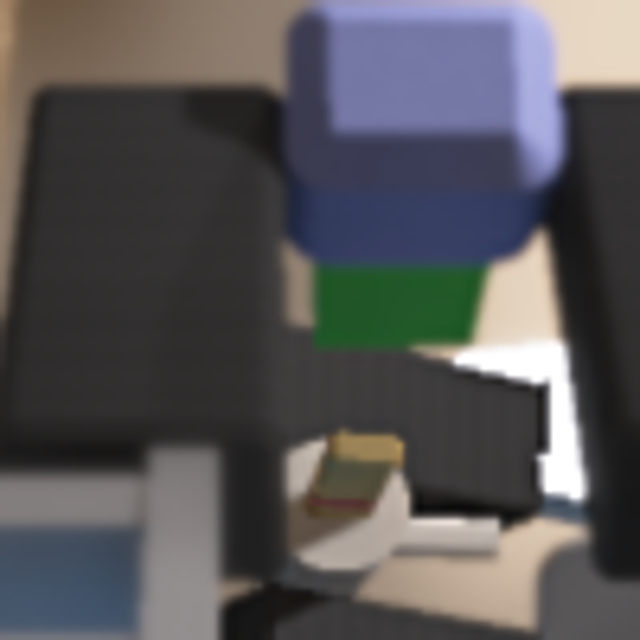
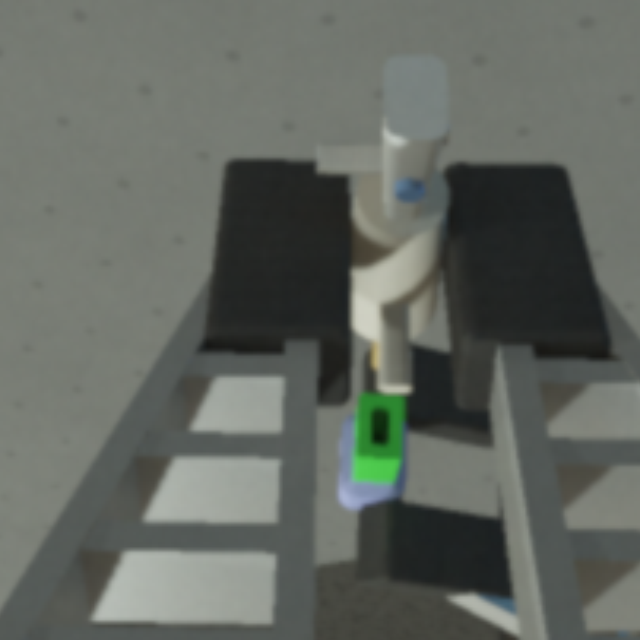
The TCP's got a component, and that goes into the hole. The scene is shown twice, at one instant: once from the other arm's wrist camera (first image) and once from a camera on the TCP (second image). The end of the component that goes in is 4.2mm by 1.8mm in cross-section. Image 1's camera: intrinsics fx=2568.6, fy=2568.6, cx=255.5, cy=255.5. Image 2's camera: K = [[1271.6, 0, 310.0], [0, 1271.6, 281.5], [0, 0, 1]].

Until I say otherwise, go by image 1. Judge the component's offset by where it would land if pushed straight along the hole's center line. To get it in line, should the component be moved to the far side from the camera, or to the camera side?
To the camera side, 1.3 mm.

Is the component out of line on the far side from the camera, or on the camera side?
On the far side from the camera, 1.3 mm.
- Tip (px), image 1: (365, 447)
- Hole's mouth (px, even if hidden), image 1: (392, 297)
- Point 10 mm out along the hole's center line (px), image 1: (382, 367)
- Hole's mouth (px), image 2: (380, 426)
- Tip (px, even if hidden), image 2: (381, 351)
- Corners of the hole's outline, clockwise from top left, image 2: (371, 406), (390, 407), (389, 446), (370, 445)
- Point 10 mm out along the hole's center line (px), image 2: (385, 402)
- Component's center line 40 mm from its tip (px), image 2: (414, 110)
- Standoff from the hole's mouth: 27.5 mm
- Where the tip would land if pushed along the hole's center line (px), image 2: (368, 424)
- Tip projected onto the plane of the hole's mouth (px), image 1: (388, 271)
